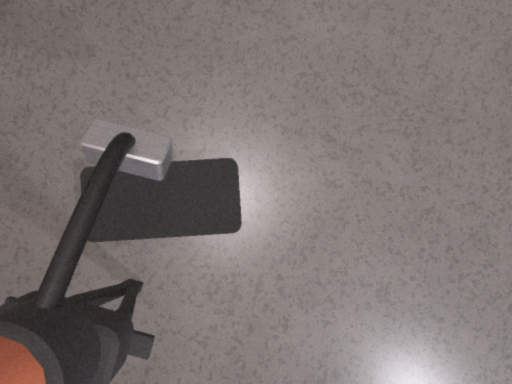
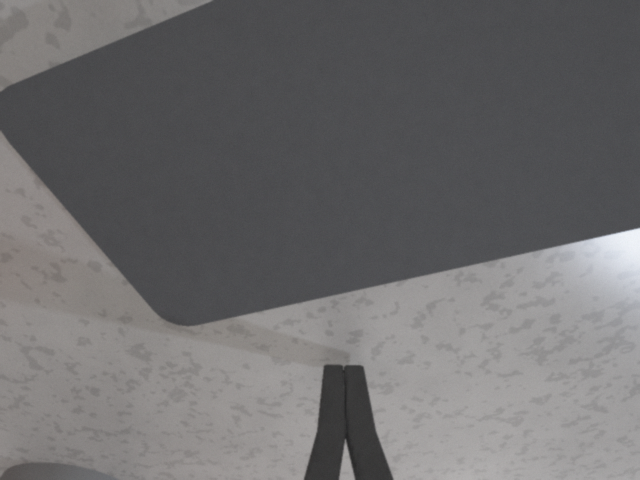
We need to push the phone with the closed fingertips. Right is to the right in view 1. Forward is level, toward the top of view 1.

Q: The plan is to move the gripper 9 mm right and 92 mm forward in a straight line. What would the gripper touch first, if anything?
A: The phone
